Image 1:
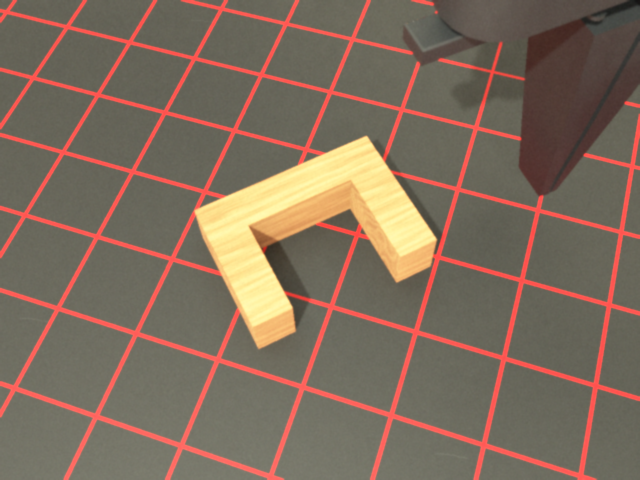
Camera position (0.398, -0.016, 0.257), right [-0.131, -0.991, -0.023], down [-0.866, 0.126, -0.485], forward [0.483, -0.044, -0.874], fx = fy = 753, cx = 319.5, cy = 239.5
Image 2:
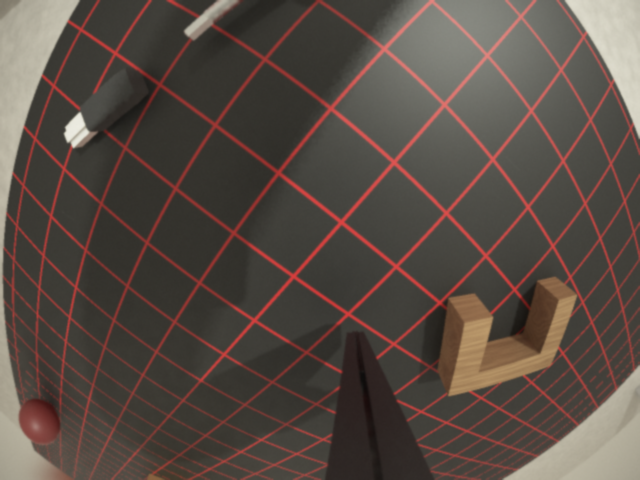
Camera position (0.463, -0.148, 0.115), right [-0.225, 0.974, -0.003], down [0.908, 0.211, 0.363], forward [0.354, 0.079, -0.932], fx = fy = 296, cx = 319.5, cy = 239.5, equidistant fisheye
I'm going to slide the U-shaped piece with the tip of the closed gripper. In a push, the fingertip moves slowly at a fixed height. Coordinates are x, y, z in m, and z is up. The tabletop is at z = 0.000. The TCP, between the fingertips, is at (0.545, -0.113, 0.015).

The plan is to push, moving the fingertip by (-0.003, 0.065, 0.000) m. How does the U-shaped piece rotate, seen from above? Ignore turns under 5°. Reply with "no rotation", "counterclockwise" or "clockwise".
no rotation
